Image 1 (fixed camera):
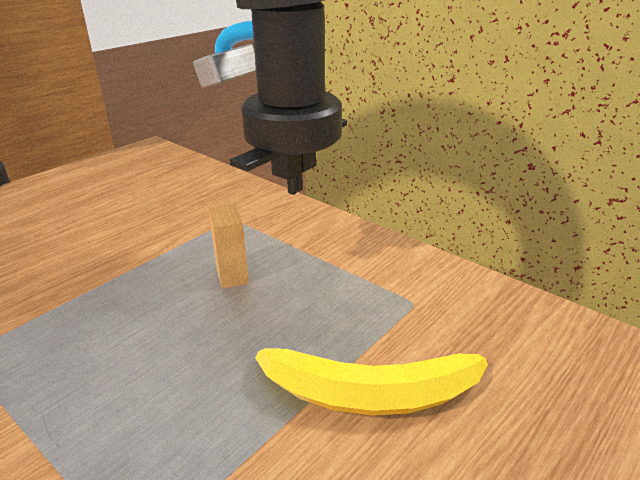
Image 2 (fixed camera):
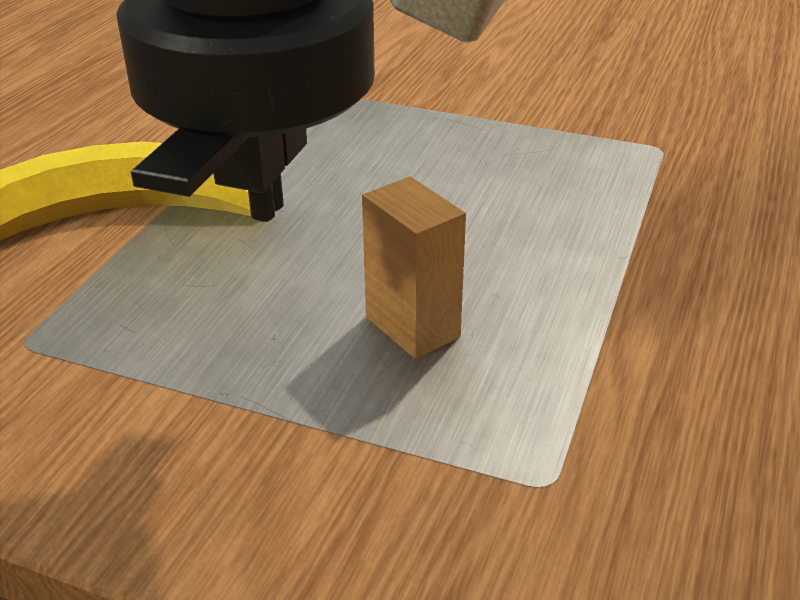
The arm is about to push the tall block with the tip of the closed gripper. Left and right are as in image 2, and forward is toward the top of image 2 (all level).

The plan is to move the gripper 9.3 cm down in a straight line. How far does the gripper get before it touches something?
About 8.1 cm
